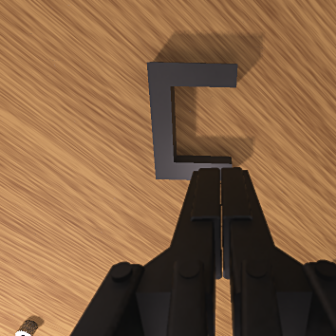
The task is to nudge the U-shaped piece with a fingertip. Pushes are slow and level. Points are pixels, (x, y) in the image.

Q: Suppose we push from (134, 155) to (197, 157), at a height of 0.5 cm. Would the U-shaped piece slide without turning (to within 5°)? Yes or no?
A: No
